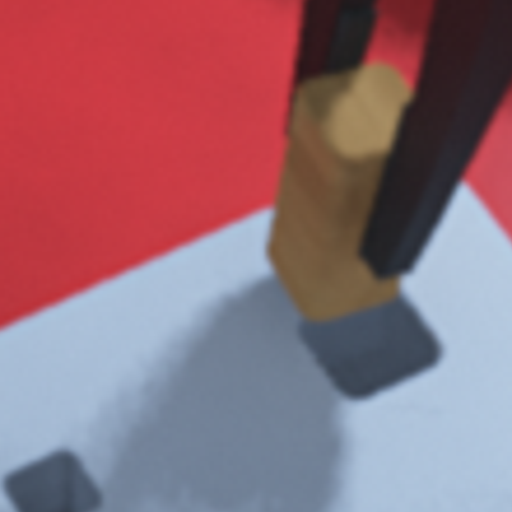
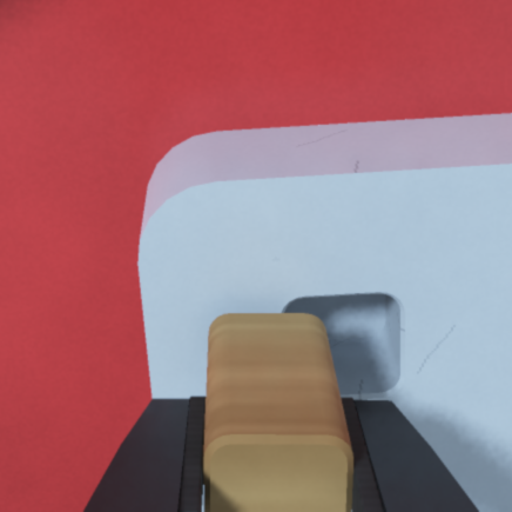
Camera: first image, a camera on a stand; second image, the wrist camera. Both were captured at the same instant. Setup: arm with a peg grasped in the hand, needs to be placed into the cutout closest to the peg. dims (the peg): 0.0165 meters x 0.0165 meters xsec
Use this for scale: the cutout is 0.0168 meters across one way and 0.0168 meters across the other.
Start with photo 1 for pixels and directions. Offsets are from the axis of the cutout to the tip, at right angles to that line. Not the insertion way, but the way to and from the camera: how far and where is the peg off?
9.3 mm too far from the camera
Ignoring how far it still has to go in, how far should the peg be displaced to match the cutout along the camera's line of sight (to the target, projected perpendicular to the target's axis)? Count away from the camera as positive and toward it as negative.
-9.3 mm
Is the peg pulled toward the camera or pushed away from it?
pushed
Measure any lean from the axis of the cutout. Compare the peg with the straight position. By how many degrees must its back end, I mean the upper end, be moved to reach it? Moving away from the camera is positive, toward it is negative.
-4°
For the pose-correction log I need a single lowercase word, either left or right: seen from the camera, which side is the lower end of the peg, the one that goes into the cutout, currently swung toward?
left
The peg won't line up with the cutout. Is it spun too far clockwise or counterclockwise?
It's spun 4° too far clockwise.
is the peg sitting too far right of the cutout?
no
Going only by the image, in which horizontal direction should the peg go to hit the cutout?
Rightward
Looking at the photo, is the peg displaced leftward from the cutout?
Yes
